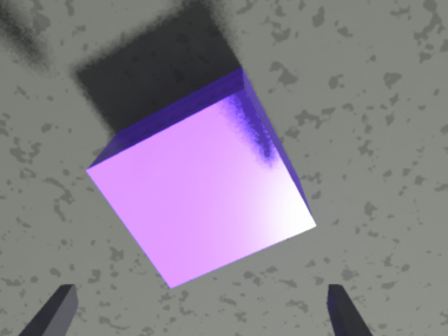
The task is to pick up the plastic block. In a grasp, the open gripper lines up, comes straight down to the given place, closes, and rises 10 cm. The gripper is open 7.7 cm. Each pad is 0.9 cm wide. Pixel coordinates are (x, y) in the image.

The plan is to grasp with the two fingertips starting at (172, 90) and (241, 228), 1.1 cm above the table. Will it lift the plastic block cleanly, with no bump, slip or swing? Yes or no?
Yes
